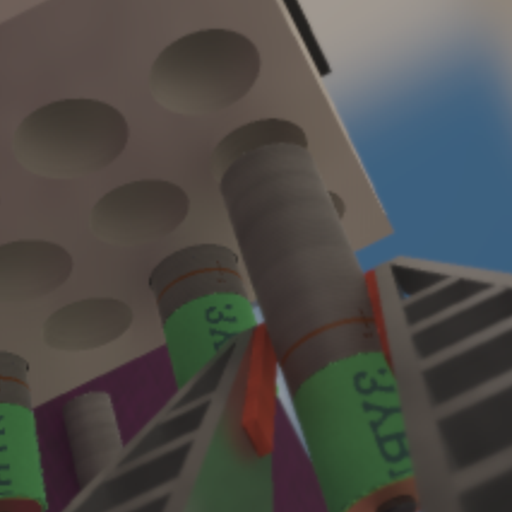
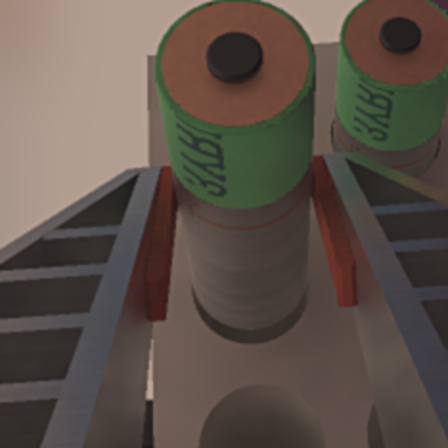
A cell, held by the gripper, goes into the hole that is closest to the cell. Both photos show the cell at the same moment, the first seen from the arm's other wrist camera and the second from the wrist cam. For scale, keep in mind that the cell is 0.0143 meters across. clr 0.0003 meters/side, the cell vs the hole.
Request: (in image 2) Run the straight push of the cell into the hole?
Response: Yes. It's lined up and straight, so push it straight in.

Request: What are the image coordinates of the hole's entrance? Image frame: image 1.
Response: [259, 155]

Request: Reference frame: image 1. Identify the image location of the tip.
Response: [267, 175]

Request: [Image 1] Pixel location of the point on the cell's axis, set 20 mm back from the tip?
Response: [310, 287]

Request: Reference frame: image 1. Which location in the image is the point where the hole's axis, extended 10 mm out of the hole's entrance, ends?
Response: [278, 206]

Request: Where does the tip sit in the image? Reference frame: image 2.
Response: [249, 273]

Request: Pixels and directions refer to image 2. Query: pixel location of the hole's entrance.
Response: [250, 285]

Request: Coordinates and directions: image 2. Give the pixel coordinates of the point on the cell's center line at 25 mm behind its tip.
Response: [243, 185]

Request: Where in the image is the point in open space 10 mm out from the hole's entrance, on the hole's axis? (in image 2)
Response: [248, 255]

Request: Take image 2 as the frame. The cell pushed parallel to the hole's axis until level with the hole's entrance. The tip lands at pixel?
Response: [250, 285]

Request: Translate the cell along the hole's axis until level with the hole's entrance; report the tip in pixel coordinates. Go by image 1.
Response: [259, 155]
